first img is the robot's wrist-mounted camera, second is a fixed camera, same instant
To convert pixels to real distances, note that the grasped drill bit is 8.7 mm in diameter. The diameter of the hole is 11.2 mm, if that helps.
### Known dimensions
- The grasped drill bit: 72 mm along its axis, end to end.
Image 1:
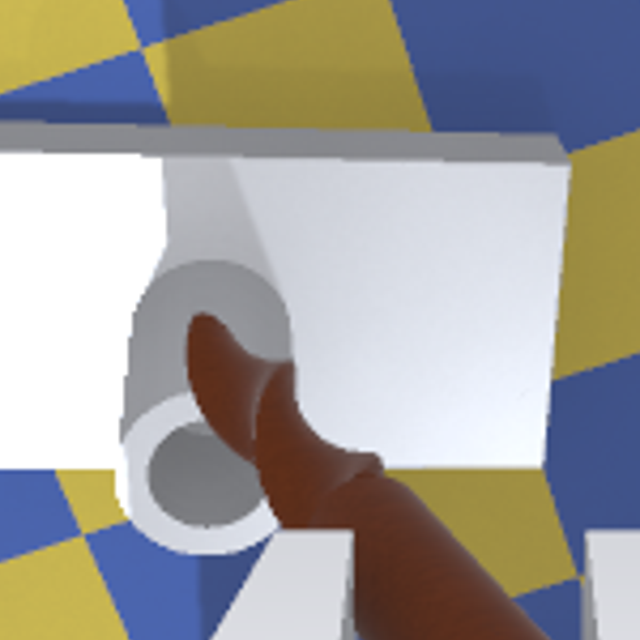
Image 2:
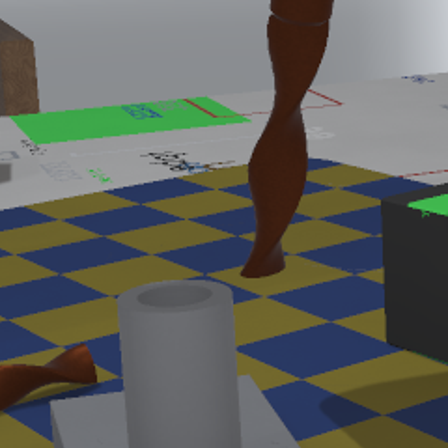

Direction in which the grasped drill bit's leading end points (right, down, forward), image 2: [-0.15, 0.89, 0.42]
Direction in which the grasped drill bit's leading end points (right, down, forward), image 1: [-0.37, -0.22, 0.90]
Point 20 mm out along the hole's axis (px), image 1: [208, 596]
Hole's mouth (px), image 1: [209, 474]
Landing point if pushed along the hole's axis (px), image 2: [264, 286]
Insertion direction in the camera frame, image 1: [-0.13, -0.34, 0.93]
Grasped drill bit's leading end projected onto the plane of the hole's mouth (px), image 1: [218, 340]
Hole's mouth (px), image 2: [174, 295]
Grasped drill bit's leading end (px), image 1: [218, 353]
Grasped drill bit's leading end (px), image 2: [263, 269]
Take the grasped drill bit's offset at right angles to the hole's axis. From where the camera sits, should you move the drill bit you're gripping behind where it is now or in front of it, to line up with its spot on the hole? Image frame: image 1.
Behind
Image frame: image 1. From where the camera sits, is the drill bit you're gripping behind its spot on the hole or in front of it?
In front
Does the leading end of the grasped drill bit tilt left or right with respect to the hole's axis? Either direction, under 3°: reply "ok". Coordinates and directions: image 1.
Left
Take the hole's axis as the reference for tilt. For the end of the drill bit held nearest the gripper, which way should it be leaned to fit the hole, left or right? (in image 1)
left
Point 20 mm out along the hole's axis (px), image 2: [165, 163]
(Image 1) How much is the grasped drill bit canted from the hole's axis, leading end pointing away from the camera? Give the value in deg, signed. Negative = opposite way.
+7
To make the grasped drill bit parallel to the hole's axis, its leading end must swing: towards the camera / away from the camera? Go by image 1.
Towards
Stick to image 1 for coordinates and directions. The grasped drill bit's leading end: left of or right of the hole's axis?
Right
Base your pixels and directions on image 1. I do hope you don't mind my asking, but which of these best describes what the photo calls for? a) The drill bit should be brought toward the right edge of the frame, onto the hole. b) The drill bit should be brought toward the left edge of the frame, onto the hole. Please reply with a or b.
b
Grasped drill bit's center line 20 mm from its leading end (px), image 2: [280, 147]
